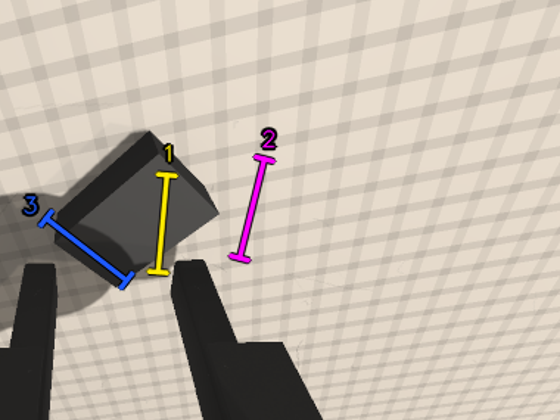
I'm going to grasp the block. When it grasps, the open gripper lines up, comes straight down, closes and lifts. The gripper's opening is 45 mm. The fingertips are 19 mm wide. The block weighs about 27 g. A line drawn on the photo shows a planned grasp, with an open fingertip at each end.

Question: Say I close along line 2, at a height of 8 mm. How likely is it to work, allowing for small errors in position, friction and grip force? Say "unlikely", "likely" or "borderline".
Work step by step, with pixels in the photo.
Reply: Open fingertips: [264, 159] and [239, 258]
Way in: clear.
Between the pads: nothing. They close 7 mm to the side of it.
Answer: unlikely
